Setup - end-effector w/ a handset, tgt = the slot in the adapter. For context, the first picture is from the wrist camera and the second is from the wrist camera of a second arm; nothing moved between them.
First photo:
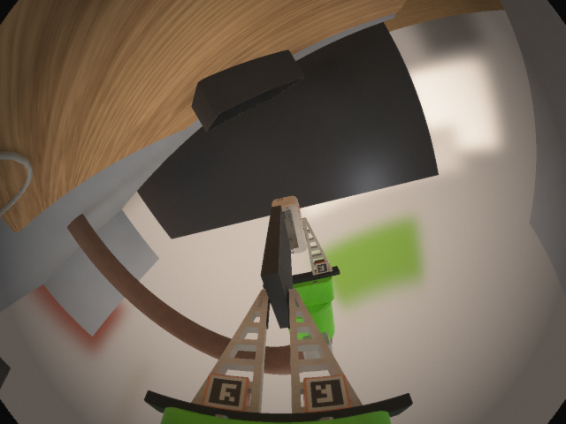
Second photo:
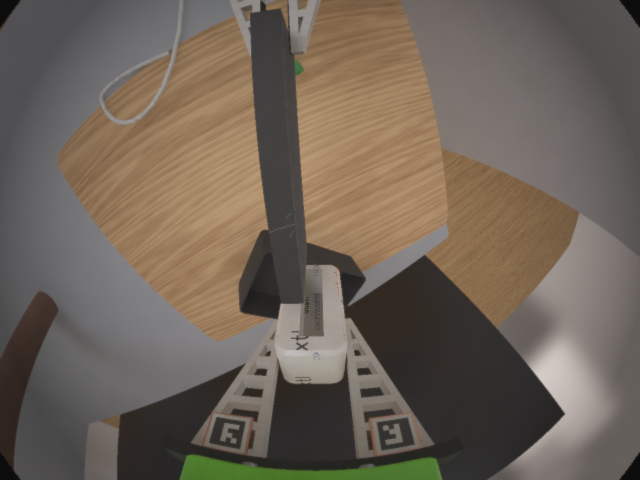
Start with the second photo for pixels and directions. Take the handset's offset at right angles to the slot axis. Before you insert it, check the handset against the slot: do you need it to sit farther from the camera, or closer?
Closer
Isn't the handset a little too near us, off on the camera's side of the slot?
No
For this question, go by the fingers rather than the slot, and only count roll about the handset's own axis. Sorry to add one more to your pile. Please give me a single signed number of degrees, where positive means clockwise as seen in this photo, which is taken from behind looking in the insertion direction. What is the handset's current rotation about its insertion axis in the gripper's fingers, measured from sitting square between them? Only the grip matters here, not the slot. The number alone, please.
-11.1
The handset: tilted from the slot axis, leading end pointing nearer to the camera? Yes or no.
yes
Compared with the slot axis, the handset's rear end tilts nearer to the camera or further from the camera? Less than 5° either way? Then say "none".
none
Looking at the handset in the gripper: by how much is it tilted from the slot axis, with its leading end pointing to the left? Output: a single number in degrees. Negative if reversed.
-1.2
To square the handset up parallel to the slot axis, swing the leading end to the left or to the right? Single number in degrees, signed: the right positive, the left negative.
-1.2
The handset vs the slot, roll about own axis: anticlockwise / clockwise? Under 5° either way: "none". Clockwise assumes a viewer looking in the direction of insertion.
none
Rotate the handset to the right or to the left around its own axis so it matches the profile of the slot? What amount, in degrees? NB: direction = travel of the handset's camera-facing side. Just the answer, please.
left, 0.3°
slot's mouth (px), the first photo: (290, 230)
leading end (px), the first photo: (281, 226)
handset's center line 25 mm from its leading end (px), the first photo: (281, 237)
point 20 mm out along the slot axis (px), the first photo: (291, 239)
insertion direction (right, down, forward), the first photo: [-0.03, -0.38, 0.93]
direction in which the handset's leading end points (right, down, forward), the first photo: [0.00, -0.35, 0.94]
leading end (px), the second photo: (296, 272)
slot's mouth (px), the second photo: (312, 297)
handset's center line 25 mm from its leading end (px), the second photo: (291, 228)
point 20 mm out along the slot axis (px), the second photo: (310, 265)
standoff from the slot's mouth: 8.2 mm
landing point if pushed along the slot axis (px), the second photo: (297, 284)
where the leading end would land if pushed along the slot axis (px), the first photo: (281, 223)
